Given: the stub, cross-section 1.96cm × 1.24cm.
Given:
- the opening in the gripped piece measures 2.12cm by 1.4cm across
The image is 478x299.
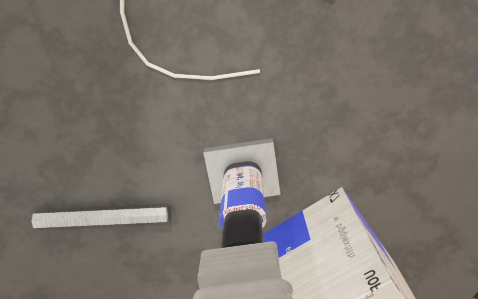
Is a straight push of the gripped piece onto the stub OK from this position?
Yes. It's lined up and straight, so push it straight on.
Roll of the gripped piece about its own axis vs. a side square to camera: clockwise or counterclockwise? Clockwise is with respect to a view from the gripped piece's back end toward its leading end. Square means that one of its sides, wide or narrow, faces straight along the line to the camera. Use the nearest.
counterclockwise
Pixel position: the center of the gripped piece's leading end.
(242, 269)
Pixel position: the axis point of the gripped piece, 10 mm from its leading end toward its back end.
(242, 285)
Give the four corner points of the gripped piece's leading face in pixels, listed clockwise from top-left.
(200, 250), (275, 240), (282, 287), (211, 296)
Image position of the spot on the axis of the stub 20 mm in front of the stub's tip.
(242, 284)
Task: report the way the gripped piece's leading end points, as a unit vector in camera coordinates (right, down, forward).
[0.00, -0.37, 0.93]
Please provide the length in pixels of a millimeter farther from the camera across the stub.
1.9
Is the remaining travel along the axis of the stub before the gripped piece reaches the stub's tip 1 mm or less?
no
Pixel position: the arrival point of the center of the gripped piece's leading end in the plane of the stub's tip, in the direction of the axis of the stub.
(242, 253)
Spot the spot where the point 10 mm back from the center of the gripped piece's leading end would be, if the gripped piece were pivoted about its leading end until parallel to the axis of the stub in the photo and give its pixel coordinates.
(242, 285)
